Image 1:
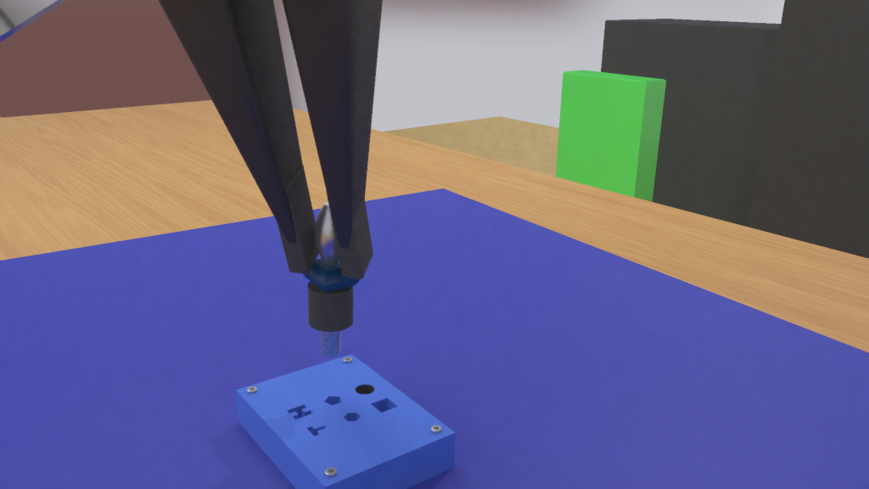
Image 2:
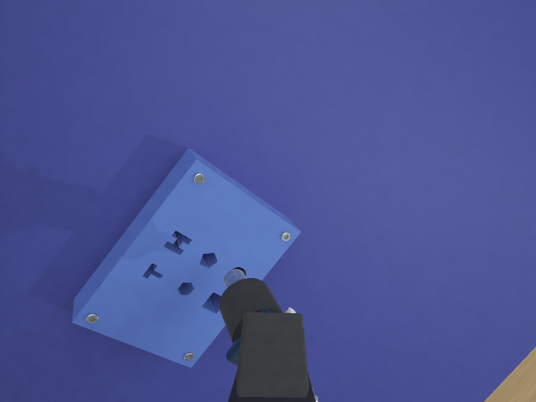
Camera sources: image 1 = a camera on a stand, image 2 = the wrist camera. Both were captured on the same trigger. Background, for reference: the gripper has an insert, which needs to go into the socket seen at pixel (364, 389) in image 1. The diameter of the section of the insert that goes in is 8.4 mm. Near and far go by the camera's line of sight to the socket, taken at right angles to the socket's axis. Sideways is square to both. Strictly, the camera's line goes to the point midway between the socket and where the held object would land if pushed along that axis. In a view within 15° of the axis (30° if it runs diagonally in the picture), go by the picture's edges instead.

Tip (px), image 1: (330, 352)
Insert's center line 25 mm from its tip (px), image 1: (330, 300)
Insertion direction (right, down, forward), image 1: [-0.01, 0.94, 0.33]
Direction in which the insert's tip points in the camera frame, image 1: [-0.04, 0.94, 0.34]
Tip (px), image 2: (233, 277)
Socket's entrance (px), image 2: (236, 275)
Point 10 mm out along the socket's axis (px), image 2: (243, 288)
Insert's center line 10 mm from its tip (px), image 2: (241, 292)
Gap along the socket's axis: 20.2 mm
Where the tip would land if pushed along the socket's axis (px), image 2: (221, 252)
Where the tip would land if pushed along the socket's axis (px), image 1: (332, 393)
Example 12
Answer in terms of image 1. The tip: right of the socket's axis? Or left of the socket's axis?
Left
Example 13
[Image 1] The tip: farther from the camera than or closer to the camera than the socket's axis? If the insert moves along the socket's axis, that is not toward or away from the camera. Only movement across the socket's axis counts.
Closer
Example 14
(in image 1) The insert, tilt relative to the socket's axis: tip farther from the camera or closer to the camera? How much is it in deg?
1 degree farther
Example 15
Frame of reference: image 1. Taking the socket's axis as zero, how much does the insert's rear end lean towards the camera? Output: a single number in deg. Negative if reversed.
1
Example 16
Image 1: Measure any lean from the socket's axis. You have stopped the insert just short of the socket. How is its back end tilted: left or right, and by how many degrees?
Right, 2°
